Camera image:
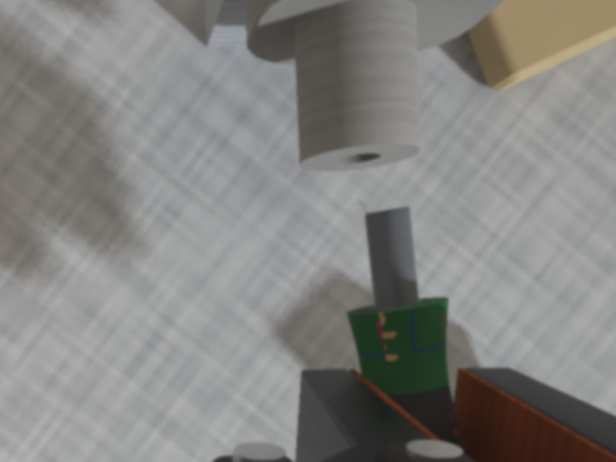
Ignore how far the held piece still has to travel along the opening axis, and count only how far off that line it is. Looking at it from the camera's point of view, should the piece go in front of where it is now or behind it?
behind
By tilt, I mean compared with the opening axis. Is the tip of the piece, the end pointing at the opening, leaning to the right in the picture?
No
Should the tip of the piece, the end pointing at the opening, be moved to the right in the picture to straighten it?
Yes
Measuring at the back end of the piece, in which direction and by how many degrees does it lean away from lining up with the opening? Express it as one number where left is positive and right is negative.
-4°
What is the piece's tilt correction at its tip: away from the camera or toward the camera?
The tip needs 7° away from the camera.
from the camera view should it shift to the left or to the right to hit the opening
to the left
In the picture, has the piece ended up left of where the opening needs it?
No
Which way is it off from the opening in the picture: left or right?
Right
